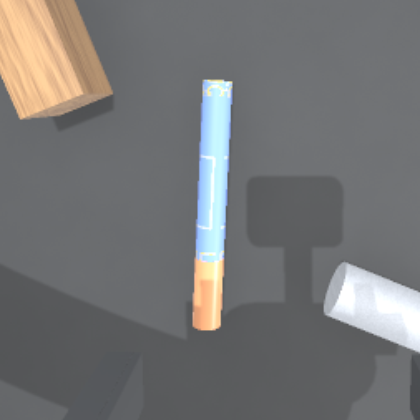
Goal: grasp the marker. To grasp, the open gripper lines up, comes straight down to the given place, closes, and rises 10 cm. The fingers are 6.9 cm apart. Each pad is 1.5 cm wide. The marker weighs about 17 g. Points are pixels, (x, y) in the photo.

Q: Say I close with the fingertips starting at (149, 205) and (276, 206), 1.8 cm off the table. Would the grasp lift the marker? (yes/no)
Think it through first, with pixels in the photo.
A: Way in: clear.
Between the pads: nothing. They close 0.2 cm short of it.
Answer: no
